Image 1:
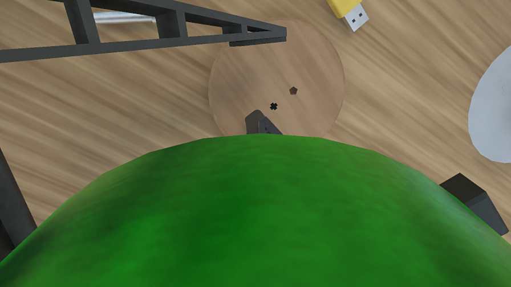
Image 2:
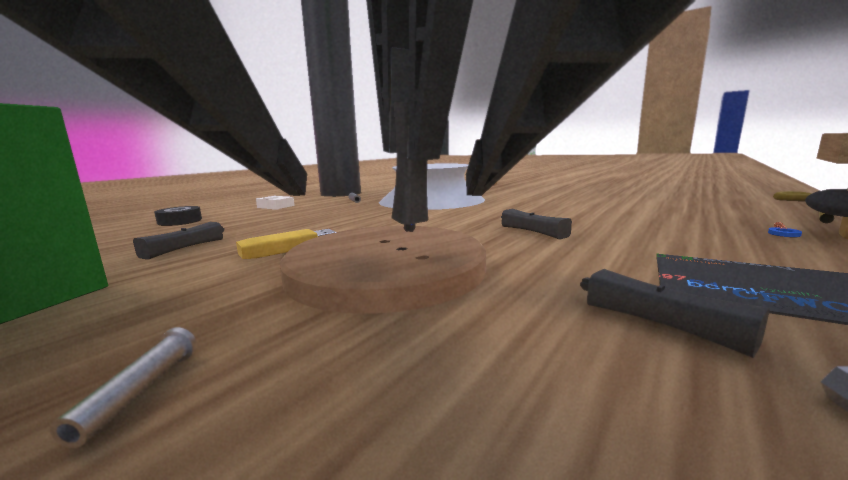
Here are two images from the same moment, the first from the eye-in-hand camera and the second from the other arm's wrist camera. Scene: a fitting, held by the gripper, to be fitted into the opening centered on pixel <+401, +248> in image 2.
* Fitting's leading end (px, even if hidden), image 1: [256, 118]
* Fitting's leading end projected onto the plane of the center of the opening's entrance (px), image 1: [254, 114]
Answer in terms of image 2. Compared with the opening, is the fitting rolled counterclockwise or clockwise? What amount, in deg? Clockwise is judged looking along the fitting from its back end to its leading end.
Can't tell exactly from this view: probably between 28° clockwise and 7° counterclockwise. A closer look or another angle would help.
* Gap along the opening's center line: 11.1 mm
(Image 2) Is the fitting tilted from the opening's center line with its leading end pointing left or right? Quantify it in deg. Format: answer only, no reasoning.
Left, 4°
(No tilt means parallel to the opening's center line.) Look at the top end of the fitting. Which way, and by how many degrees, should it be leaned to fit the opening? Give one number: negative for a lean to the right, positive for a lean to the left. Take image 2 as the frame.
+4°
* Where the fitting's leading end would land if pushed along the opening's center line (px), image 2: [410, 257]
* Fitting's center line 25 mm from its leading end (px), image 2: [411, 167]
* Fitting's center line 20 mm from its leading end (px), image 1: [257, 130]
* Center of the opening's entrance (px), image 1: [273, 106]
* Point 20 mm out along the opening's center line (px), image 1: [280, 113]
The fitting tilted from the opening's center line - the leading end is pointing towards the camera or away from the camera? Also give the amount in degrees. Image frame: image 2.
Away, 8°
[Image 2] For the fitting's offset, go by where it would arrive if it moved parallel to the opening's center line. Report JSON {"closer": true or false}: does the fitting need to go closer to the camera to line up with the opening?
{"closer": false}
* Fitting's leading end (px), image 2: [409, 230]
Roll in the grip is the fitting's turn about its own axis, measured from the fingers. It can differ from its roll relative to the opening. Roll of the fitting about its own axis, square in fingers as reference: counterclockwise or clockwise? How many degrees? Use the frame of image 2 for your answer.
Hard to tell from this view: probably between 7° clockwise and 28° counterclockwise. I'd look again from closer, or from another side.
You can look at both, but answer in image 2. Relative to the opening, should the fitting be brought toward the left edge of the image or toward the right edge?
It should be brought toward the left edge.
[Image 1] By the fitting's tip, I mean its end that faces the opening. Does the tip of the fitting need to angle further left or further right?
Further left
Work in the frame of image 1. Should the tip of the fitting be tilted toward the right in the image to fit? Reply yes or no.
no
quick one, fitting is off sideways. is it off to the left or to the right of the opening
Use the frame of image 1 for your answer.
to the left
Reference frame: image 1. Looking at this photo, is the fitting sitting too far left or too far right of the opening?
It's sitting too far left.
